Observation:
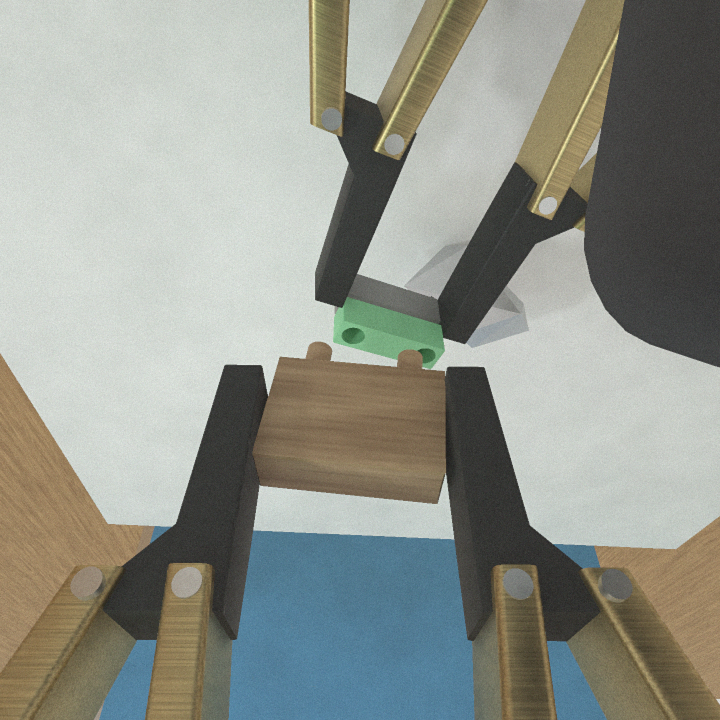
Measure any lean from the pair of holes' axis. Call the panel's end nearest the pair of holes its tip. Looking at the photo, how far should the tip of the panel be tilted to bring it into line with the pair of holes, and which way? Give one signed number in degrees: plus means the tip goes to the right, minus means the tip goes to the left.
-6°

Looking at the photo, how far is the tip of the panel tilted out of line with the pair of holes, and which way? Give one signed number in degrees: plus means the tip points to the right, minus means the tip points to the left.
6°

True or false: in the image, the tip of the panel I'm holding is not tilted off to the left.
True

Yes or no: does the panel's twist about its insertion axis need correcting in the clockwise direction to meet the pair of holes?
Yes

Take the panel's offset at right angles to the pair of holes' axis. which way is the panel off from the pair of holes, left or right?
left

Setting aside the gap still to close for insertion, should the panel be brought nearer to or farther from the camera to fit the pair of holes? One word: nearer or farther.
farther

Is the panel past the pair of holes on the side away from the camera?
No

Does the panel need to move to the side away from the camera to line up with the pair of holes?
Yes
